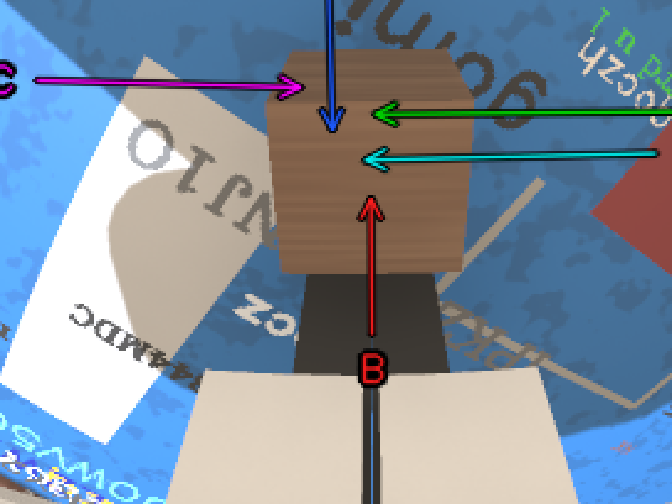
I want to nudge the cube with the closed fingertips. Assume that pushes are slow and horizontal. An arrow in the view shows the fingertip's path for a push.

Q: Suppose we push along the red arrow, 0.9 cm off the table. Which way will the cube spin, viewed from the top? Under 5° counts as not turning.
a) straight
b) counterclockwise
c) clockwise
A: a
